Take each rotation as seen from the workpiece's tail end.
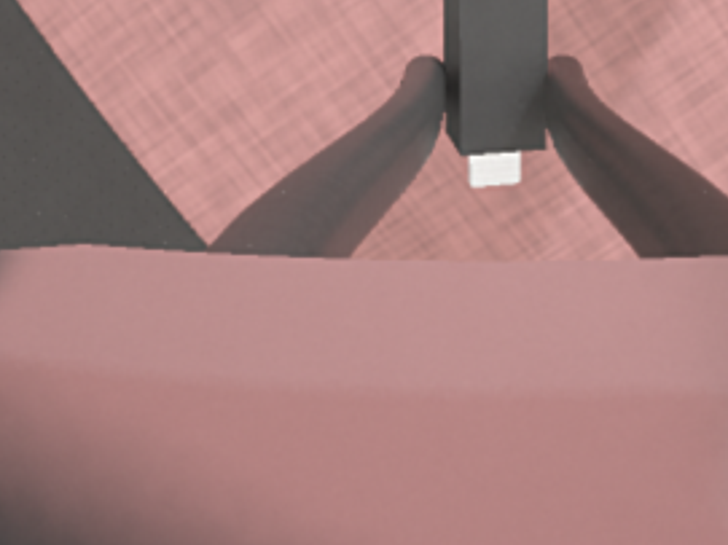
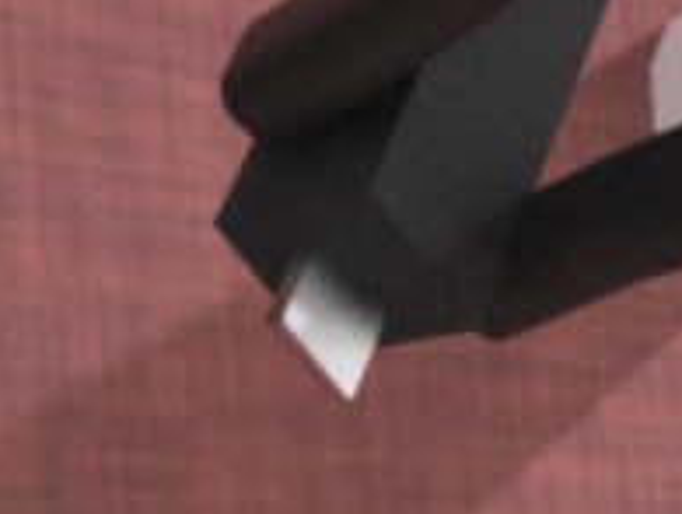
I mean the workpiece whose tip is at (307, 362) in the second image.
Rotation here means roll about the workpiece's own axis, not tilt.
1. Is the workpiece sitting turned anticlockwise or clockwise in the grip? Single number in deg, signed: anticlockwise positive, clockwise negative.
+14
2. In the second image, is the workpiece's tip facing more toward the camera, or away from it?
Toward
